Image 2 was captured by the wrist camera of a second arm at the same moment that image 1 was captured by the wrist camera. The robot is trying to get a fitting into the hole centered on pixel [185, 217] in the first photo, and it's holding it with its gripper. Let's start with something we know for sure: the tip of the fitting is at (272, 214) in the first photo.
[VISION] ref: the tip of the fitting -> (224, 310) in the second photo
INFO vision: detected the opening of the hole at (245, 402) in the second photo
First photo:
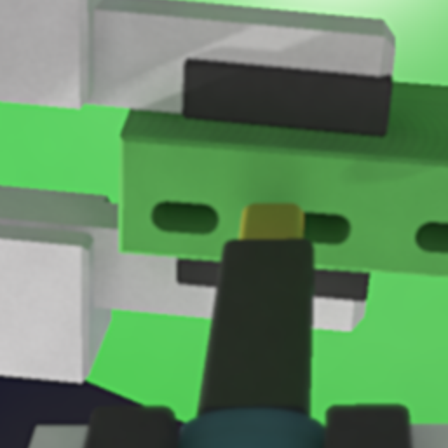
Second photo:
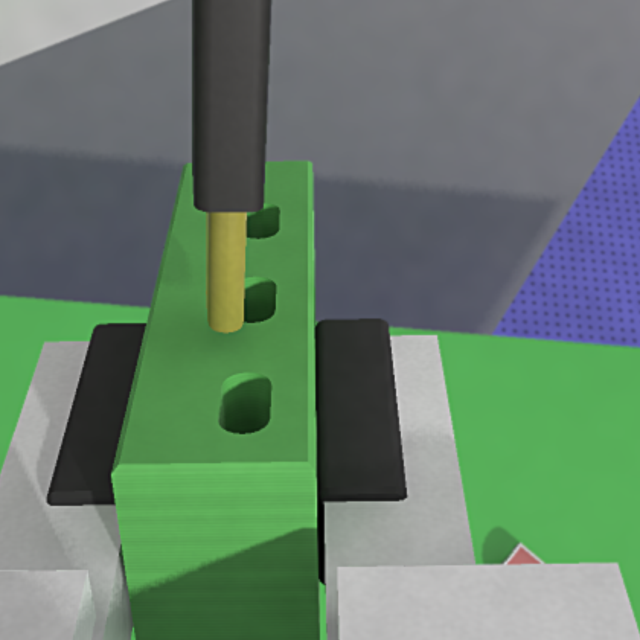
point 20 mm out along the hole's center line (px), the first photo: (173, 272)
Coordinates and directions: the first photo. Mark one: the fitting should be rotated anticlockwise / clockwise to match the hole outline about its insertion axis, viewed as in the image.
clockwise
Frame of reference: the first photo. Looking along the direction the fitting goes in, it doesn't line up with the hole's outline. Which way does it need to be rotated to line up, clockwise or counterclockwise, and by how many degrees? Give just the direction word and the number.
clockwise 6.0
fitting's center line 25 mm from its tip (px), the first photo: (265, 298)
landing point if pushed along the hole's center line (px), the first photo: (273, 207)
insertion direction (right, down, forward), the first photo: [0.01, -0.52, 0.86]
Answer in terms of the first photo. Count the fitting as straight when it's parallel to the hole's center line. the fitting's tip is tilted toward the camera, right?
yes
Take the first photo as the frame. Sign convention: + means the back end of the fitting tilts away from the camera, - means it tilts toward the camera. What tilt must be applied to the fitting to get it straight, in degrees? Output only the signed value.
-4.5
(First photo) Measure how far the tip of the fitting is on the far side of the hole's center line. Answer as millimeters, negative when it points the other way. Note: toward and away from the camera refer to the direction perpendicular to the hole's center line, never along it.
-3.6
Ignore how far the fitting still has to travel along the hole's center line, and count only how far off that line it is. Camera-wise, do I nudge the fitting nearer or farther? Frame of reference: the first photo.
farther
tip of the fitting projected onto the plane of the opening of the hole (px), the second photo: (225, 331)
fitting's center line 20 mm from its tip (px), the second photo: (227, 130)
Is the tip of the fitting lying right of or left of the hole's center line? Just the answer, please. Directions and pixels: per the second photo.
left
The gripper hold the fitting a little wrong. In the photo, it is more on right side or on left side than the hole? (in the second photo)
Left side
